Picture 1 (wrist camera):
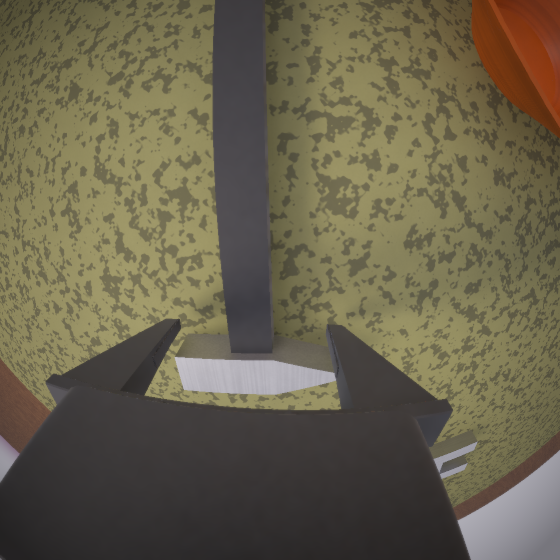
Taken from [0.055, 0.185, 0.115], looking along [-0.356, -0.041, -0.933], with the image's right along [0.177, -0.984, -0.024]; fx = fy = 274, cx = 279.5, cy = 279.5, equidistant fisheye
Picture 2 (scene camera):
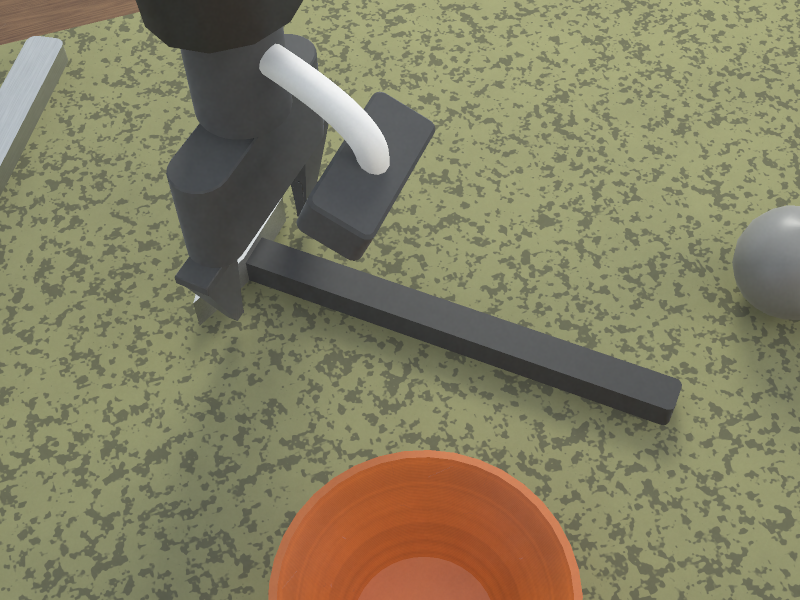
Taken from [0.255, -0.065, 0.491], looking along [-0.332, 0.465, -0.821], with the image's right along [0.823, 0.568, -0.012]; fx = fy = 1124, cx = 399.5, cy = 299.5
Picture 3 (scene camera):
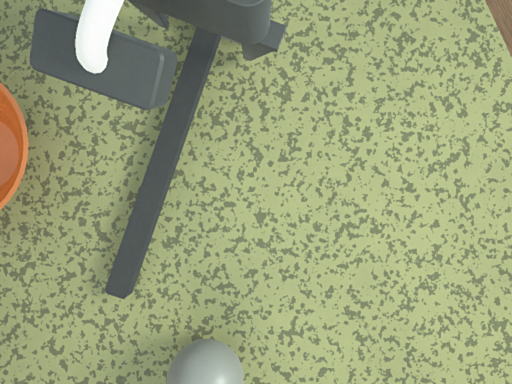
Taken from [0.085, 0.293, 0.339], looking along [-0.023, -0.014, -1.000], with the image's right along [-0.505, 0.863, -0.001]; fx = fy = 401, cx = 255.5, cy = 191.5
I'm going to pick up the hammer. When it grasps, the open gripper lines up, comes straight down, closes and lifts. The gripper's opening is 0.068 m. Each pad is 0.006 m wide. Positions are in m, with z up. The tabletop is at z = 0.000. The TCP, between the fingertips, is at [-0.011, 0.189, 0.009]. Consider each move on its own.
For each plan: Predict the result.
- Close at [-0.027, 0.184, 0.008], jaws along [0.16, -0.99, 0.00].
A finger hits the hammer on the way in.
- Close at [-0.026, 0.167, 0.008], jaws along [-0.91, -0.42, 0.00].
A finger hits the hammer on the way in.
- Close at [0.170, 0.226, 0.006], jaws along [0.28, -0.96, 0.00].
It swings in the fingers, since they grip too far from its center of mass.
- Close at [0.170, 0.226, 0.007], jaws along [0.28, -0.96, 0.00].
It swings in the fingers, since they grip too far from its center of mass.
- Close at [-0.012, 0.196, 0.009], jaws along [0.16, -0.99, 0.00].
It's held firmly, and lifts cleanly.
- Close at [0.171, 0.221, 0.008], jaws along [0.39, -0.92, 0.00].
It swings in the fingers, since they grip too far from its center of mass.
